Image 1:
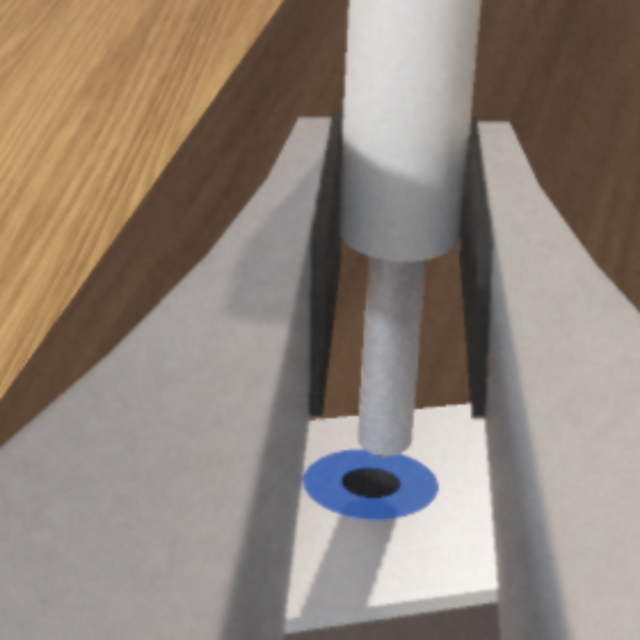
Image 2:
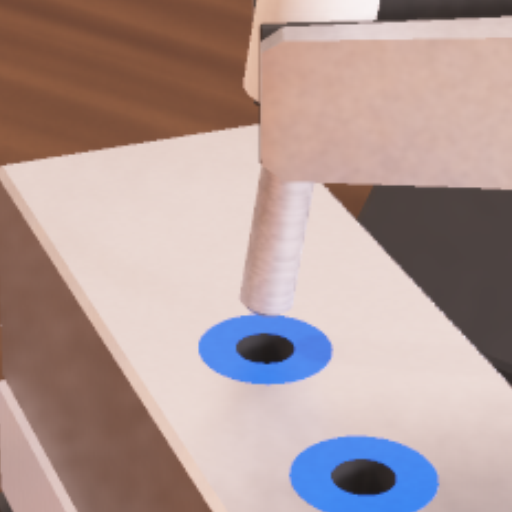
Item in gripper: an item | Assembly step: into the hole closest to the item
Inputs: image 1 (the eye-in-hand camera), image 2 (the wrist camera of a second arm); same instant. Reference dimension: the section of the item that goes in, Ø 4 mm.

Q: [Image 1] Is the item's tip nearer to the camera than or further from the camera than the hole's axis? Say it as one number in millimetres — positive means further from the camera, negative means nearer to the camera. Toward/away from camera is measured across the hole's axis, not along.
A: 0.0

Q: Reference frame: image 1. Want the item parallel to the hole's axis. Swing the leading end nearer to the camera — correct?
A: Yes

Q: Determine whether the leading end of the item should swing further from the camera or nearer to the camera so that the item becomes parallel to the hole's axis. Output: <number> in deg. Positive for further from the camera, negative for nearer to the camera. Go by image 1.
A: -8

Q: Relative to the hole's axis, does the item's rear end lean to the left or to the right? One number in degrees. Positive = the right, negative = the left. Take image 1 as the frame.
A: 0
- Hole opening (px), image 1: (371, 483)
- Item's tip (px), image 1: (384, 445)
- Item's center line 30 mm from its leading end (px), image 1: (410, 70)
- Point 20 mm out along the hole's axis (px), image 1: (387, 230)
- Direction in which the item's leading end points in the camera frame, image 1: [-0.06, 0.91, 0.41]
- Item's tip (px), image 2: (264, 307)
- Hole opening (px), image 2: (265, 348)
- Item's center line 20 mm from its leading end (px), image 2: (306, 65)
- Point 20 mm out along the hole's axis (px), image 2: (268, 108)
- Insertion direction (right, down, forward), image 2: [0.05, 0.90, 0.43]
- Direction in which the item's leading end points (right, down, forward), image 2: [-0.09, 0.90, 0.44]
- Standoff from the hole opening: 3.1 mm
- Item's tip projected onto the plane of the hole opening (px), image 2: (264, 343)
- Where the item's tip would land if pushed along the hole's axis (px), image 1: (381, 483)
